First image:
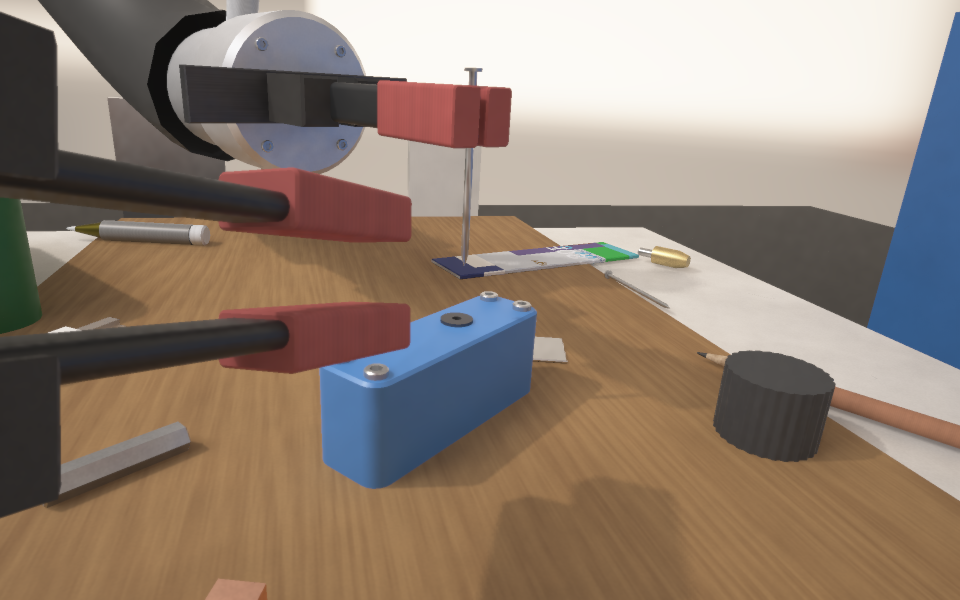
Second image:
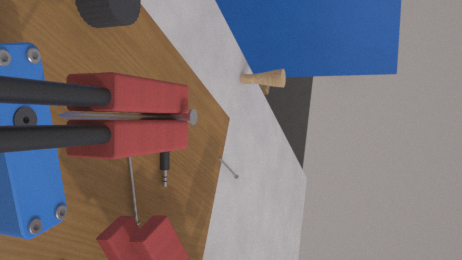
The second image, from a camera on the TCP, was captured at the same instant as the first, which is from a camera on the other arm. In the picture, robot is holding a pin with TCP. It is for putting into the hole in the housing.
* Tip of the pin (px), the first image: (464, 265)
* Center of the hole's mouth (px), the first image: (456, 318)
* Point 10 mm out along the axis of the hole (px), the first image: (458, 288)
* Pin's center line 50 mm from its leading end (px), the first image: (472, 100)
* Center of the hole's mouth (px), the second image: (26, 120)
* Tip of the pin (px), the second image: (58, 115)
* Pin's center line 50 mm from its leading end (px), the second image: (170, 116)
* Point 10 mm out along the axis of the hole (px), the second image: (44, 120)
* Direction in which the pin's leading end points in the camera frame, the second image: [-0.93, -0.02, 0.37]
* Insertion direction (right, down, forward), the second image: [-0.93, -0.02, 0.37]
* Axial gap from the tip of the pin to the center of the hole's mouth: 17.3 mm
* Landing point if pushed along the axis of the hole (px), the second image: (26, 114)
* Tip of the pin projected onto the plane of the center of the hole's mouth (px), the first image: (461, 316)

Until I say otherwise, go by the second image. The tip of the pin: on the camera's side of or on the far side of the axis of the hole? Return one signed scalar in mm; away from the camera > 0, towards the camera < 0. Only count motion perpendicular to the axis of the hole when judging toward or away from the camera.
-0.1

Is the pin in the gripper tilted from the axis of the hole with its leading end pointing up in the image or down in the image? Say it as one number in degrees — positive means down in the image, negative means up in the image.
0

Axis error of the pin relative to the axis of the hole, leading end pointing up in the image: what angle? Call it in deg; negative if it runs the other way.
0
